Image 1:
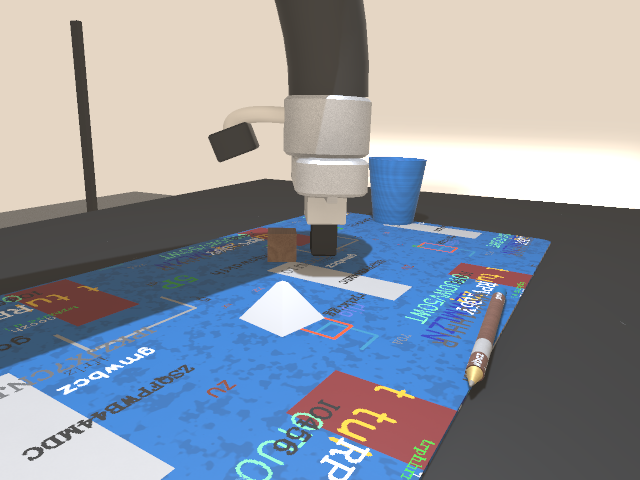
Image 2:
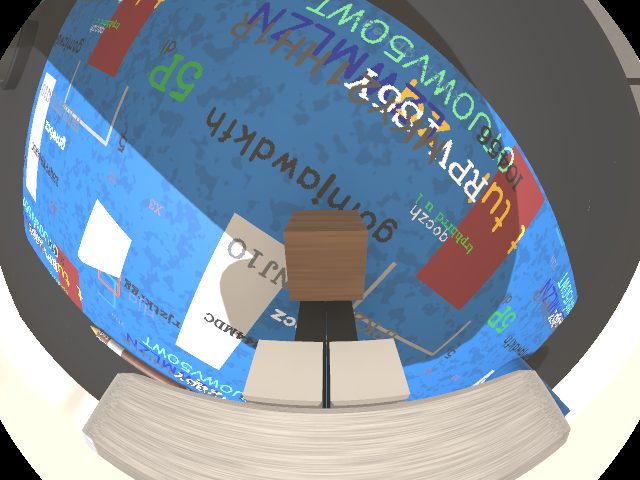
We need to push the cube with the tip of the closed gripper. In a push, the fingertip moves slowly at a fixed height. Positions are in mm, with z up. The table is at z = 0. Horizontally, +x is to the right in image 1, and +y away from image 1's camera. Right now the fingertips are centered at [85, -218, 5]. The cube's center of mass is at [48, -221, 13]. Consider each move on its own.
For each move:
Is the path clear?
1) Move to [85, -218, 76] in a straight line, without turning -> Yes.
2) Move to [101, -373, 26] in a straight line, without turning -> Yes.
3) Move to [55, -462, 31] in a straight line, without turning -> No.
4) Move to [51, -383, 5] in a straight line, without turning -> No.
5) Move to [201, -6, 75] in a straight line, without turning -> No.
